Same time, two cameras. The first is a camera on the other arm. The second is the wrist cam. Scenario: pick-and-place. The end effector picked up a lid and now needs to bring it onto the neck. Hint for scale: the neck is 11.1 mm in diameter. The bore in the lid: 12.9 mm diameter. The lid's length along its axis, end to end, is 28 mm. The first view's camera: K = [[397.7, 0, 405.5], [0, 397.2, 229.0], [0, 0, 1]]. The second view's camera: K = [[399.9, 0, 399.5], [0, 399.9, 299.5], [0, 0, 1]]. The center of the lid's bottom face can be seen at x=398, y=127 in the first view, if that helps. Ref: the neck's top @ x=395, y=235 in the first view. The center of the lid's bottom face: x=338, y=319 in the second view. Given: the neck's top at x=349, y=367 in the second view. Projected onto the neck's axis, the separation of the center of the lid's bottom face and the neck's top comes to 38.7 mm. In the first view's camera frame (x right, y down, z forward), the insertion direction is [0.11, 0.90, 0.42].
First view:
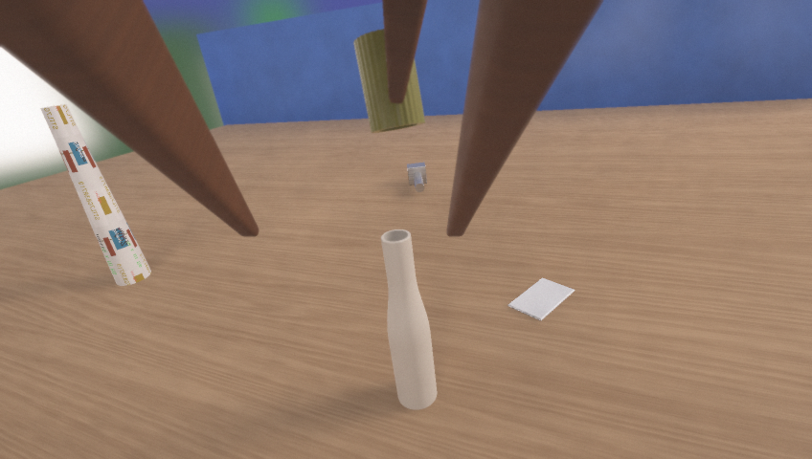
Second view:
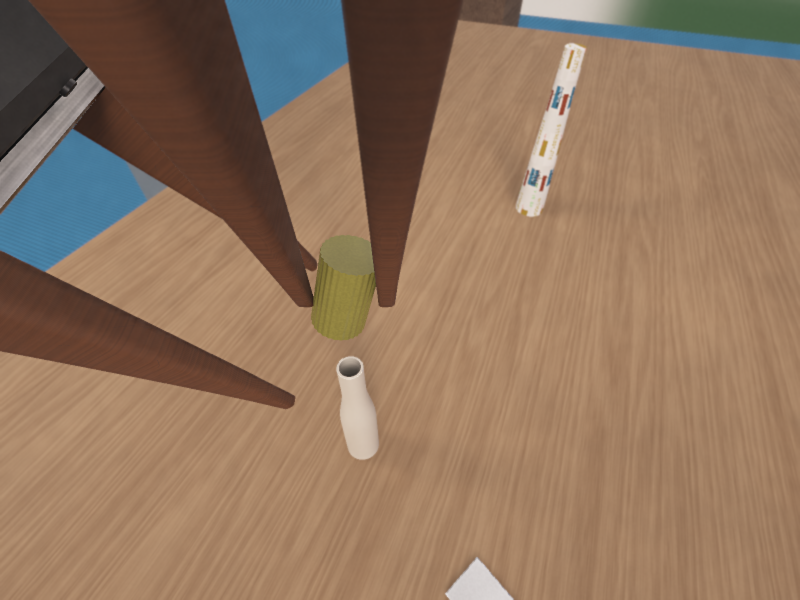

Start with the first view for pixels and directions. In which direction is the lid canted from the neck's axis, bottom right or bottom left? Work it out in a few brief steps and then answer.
Bottom at x=398, y=127
20 mm back along its center line: x=386, y=64
If it were straight, that would be at x=390, y=62
The difference has a component of 3.8 px left
At about 3.2 px/mm, that's 3.8 / 3.2 = 1.2 mm
Its tail end leans asin(1.2 / 20) = 3° that way, so its bottom points right
Answer: Right

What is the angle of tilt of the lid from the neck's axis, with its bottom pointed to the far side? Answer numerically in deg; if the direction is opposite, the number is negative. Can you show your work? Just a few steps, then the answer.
If it were straight, the lid would be seen about 79° from end-on
It's seen about 94° from end-on
Its tail end leans 94 - 79 = 15° to the far side, so its bottom points to the near side
Answer: -15

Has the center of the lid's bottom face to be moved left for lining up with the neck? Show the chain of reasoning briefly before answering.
Bottom at x=398, y=127, neck at x=395, y=235
Gap along the axis ≈ 38.7 mm
Pushed straight on, it lands at x=410, y=233
Its miss has a component of 15.4 px right
Scale that way ≈ 2.71 px/mm
Offset = 15.4 / 2.71 = 5.7 mm
Answer: Yes
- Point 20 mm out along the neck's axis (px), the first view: x=388, y=184
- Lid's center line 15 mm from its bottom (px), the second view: x=345, y=286
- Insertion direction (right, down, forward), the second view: [0.00, 0.66, 0.75]
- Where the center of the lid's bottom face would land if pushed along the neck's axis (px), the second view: x=349, y=379

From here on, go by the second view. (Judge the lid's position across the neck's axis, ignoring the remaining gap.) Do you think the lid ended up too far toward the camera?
Yes
